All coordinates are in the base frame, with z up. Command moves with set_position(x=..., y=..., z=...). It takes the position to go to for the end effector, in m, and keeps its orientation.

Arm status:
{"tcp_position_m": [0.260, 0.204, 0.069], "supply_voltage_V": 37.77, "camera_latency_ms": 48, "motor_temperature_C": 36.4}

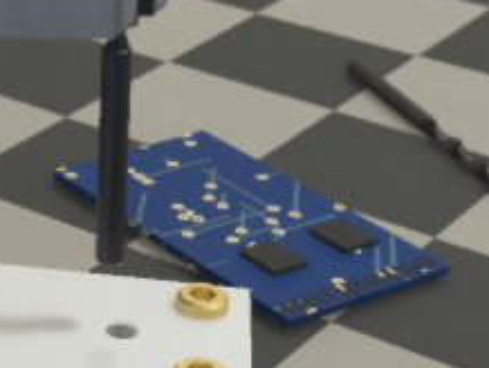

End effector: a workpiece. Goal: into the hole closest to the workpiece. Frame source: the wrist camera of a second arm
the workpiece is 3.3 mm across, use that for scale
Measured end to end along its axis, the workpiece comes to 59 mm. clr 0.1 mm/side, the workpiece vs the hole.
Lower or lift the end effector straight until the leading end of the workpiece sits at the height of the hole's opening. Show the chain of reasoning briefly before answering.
Now at [0.260, 0.204, 0.069]
Move by [0.000, 0.000, -0.008]
x: 0.260 + 0.000 = 0.260
y: 0.204 + 0.000 = 0.204
z: 0.069 - 0.008 = 0.061
So: set_position(x=0.260, y=0.204, z=0.061)
